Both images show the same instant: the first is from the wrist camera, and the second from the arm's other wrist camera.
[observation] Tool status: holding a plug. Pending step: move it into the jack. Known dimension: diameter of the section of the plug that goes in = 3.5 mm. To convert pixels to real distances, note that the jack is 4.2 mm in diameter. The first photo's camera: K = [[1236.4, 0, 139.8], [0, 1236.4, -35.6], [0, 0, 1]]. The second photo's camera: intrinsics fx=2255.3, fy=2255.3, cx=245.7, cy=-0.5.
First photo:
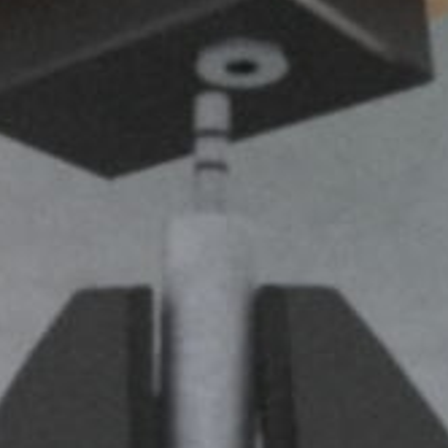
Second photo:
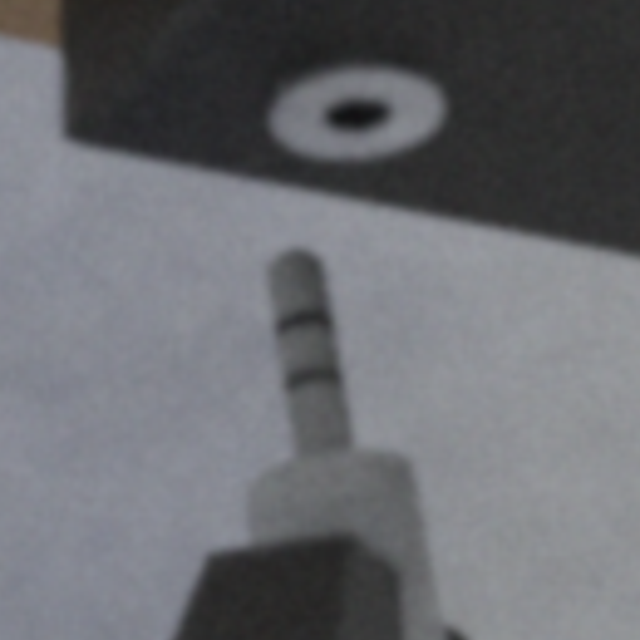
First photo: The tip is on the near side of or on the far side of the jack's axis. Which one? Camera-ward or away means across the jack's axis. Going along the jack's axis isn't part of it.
near side

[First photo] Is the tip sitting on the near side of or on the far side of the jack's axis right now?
near side

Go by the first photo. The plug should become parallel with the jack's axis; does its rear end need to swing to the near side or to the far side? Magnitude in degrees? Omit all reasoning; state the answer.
near side, 4°
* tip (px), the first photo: (212,95)
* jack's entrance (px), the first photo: (242,67)
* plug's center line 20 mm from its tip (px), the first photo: (209,285)
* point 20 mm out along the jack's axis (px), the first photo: (248,239)
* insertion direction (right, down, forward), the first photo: [0.01, -0.86, 0.51]
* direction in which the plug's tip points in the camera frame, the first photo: [0.04, -0.89, 0.45]
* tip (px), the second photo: (293,258)
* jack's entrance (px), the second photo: (357,114)
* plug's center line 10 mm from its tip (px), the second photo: (319,415)
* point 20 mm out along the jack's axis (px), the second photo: (390,435)
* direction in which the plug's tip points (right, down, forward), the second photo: [-0.13, -0.83, 0.53]
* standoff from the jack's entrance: 6.3 mm
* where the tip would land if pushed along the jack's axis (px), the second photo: (285,165)
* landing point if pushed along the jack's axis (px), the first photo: (211,43)

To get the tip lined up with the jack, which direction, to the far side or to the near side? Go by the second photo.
near side
